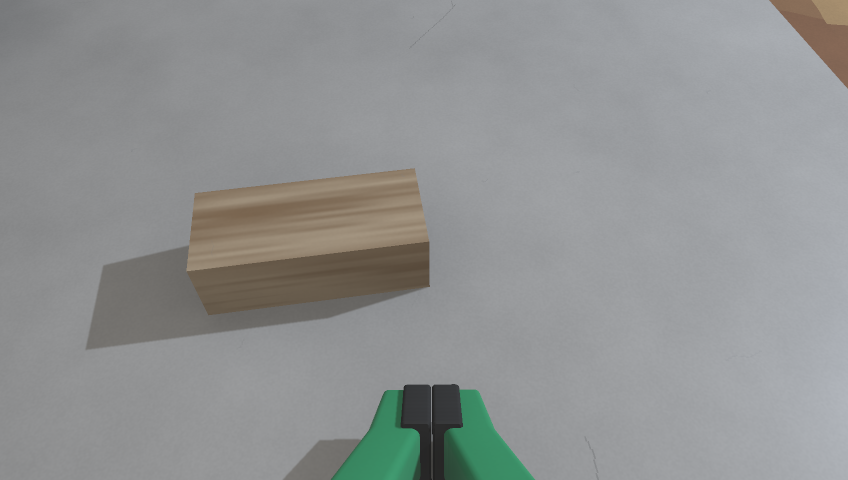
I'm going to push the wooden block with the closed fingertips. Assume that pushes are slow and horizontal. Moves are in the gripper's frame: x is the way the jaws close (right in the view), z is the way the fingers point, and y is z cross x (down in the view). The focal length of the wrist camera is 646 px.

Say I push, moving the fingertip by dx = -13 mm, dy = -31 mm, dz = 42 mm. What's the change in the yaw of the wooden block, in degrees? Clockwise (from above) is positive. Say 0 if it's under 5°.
-27

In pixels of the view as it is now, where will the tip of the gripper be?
(381, 237)

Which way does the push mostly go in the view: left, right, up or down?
up

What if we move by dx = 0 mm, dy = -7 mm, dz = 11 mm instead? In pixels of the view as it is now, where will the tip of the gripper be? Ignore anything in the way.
(431, 364)
